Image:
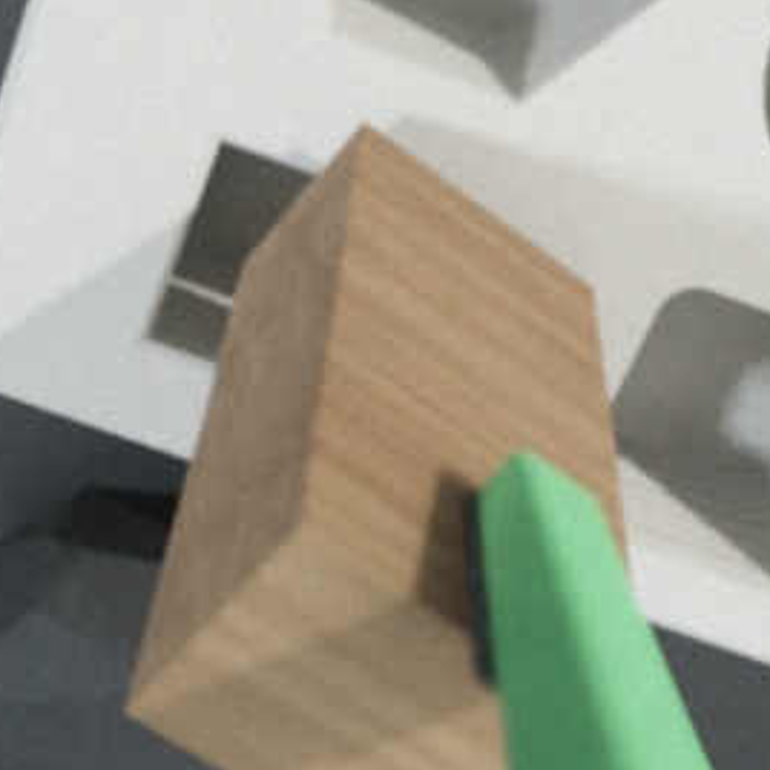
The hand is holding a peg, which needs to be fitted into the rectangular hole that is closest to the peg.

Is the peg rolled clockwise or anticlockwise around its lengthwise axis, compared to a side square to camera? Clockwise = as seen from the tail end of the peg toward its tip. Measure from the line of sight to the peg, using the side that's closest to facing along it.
Clockwise
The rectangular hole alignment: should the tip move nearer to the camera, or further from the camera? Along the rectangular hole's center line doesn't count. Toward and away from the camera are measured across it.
Further
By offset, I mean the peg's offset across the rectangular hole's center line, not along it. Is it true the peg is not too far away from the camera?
Yes
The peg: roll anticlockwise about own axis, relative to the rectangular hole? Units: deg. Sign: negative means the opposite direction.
-17
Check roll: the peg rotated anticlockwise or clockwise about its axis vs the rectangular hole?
Clockwise
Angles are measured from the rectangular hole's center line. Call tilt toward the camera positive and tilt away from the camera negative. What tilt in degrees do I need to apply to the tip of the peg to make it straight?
-6°
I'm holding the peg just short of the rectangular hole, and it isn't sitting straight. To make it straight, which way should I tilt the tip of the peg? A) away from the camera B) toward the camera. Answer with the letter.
A
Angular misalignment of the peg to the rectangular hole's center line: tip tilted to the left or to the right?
Right
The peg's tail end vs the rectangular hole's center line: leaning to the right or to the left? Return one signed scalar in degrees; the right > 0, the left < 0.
-2
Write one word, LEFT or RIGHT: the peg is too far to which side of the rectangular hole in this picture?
RIGHT
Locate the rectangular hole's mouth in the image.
(330, 298)
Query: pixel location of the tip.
(417, 274)
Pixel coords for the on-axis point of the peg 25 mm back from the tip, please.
(409, 395)
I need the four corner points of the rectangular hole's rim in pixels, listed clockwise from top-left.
(219, 141), (522, 253), (434, 446), (145, 342)
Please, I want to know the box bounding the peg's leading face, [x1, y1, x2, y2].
[244, 119, 593, 416]
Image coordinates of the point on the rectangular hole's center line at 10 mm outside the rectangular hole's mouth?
(326, 334)
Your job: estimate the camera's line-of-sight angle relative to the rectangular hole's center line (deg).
23°
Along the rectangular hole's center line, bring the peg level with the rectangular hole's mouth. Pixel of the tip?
(417, 263)
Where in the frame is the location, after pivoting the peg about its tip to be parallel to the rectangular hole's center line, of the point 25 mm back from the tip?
(419, 371)
